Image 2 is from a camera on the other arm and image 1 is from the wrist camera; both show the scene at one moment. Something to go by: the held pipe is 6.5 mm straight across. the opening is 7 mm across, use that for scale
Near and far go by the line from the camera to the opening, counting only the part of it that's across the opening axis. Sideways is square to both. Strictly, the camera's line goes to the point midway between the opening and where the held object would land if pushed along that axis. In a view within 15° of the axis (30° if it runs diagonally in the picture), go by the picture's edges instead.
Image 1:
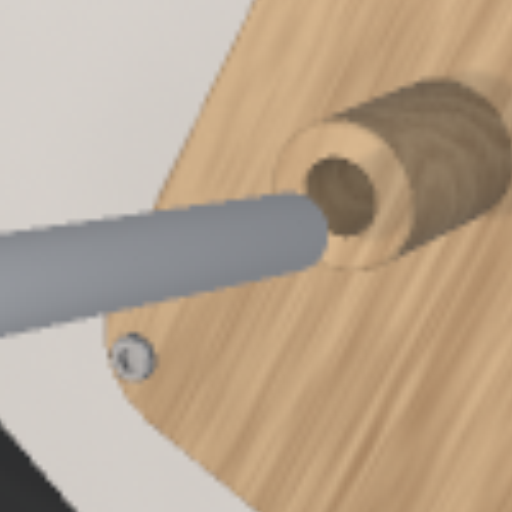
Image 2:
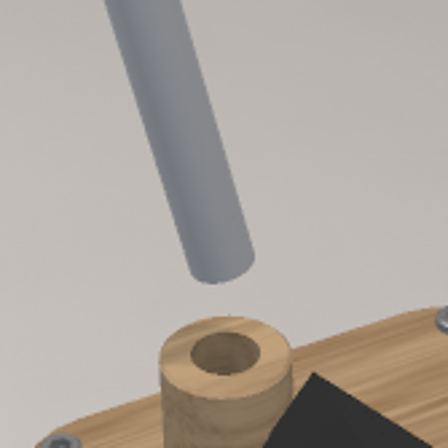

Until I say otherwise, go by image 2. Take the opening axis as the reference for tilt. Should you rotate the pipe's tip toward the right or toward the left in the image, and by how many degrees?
Toward the left, 12°
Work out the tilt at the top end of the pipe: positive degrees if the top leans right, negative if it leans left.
-12°
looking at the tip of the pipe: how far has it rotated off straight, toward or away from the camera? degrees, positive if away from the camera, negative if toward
+3°
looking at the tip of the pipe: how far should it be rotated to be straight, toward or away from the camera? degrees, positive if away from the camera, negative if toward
-3°
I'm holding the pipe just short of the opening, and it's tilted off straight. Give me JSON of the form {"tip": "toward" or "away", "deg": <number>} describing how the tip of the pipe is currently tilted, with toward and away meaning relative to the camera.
{"tip": "away", "deg": 3}
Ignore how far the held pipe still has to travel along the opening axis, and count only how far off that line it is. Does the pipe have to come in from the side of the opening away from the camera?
Yes
